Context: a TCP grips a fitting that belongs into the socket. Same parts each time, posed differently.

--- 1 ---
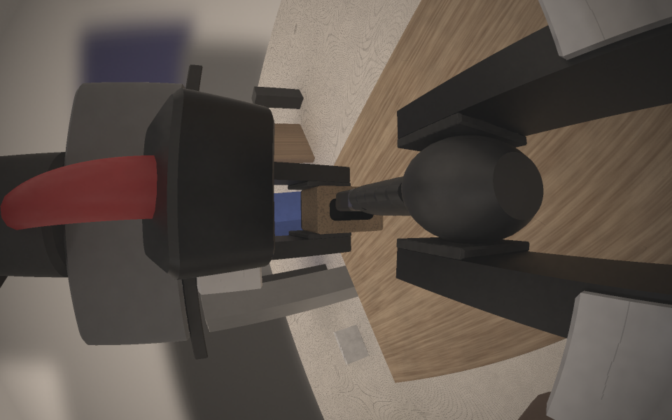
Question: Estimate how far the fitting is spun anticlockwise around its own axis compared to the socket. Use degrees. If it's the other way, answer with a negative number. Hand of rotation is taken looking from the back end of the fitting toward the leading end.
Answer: -2.5
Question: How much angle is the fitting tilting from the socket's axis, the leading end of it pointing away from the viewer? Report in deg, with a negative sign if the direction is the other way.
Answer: +5.0
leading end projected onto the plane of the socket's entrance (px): (348, 202)
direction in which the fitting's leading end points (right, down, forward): [-0.32, 0.01, 0.95]
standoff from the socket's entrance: 9 mm

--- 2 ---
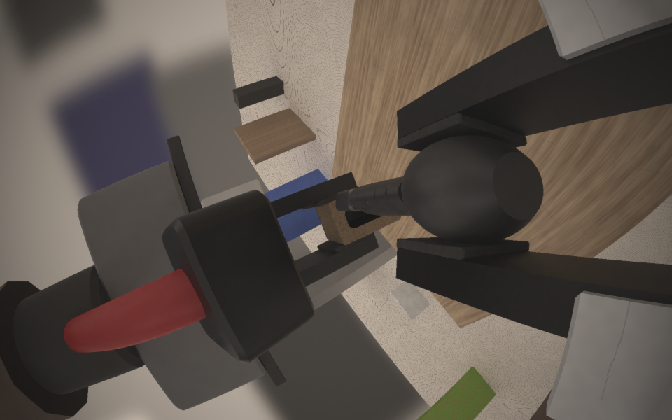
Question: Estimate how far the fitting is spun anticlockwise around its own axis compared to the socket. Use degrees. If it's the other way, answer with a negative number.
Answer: -22.8
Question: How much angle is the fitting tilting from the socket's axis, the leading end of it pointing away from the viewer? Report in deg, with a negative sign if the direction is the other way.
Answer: 0.0
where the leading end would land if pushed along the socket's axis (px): (347, 203)
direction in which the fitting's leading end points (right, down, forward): [-0.32, 0.01, 0.95]
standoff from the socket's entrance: 12 mm

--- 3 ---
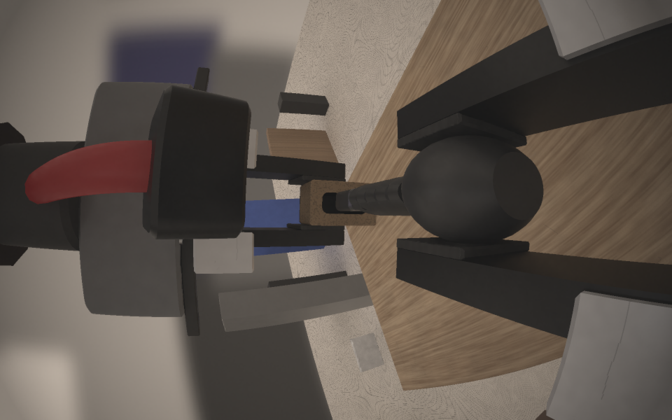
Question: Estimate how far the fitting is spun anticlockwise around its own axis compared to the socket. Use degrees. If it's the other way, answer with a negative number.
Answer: 0.0
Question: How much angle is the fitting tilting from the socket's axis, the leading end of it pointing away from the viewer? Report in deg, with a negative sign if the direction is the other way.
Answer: 0.0
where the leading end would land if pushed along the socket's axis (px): (345, 203)
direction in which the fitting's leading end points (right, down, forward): [-0.32, 0.01, 0.95]
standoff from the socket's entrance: 15 mm

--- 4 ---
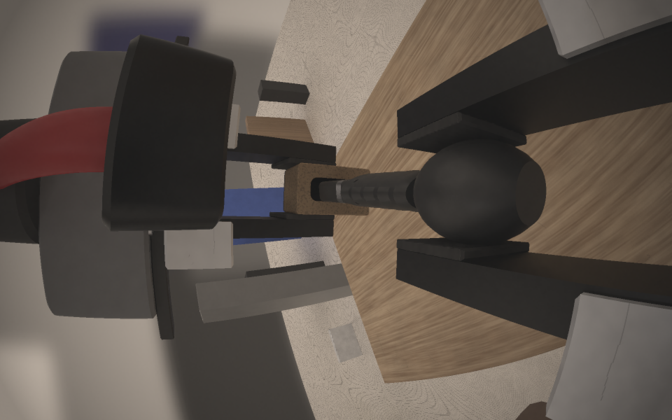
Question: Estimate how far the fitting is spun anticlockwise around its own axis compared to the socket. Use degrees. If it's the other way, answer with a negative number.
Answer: +8.6
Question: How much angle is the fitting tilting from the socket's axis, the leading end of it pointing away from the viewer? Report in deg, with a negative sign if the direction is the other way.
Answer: -4.6
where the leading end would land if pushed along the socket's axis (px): (336, 190)
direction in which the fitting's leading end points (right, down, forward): [-0.47, -0.07, 0.88]
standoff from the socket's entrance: 5 mm

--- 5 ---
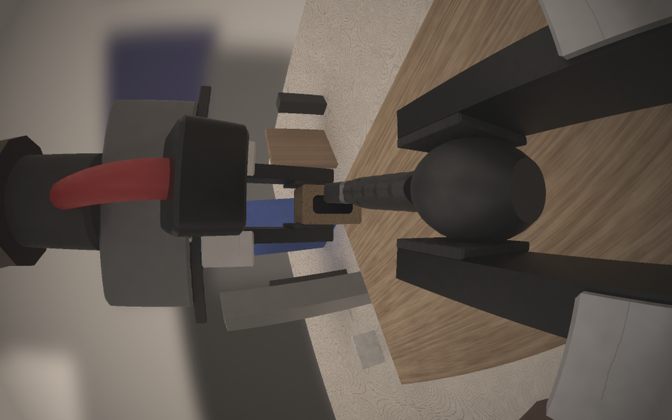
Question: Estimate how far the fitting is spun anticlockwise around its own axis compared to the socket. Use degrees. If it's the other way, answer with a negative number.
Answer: -0.9
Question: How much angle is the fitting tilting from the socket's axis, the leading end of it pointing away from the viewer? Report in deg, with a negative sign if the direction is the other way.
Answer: -6.4
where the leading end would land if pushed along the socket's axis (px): (322, 198)
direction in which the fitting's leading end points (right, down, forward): [-0.43, -0.04, 0.90]
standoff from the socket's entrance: 34 mm

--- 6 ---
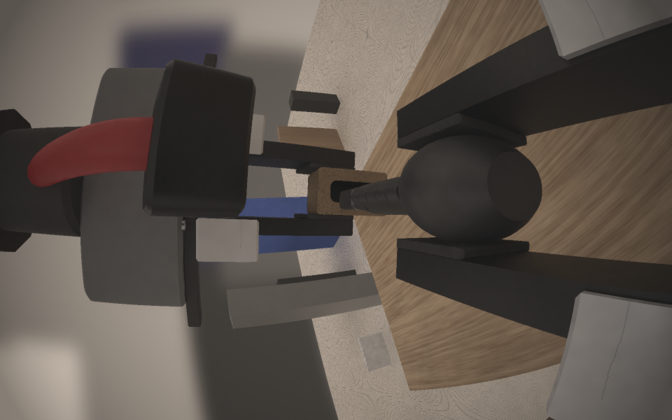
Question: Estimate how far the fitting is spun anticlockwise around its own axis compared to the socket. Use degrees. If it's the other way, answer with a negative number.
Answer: +0.7
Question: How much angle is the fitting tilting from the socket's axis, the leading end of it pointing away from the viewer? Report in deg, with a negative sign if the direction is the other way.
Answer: 0.0
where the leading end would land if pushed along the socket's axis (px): (353, 201)
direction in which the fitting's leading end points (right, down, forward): [-0.28, 0.01, 0.96]
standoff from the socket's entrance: 10 mm

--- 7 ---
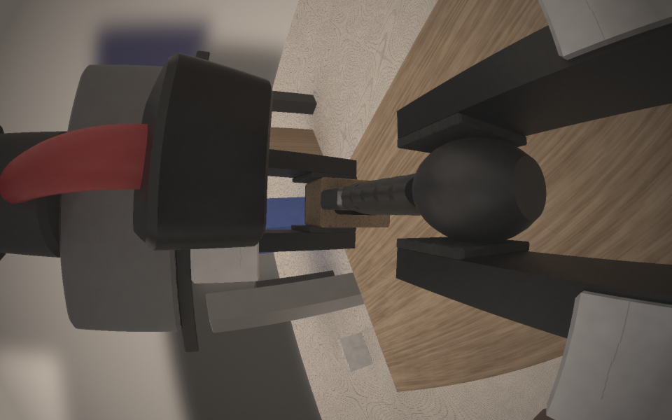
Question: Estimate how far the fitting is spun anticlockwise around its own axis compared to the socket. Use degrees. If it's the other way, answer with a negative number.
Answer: 0.0
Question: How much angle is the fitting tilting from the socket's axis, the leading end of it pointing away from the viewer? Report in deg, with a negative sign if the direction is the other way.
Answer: -5.5
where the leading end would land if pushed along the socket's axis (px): (338, 201)
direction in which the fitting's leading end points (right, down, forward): [-0.46, 0.01, 0.89]
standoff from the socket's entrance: 4 mm

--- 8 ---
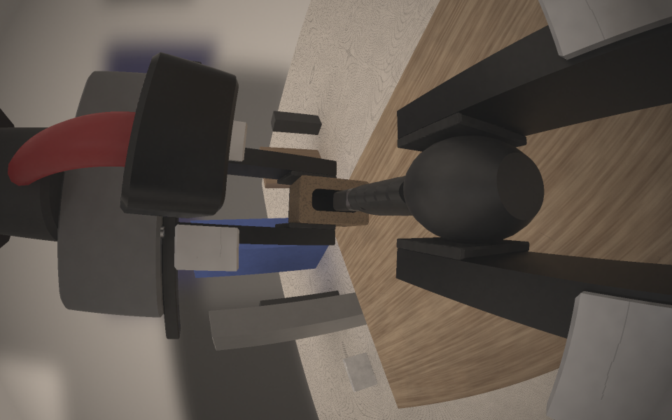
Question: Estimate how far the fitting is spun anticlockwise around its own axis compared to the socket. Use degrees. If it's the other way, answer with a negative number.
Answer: +1.5
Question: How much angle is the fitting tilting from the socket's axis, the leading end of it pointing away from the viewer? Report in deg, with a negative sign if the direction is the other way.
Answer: +1.4
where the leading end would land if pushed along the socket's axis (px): (345, 204)
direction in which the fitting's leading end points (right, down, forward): [-0.34, 0.01, 0.94]
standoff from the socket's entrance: 11 mm
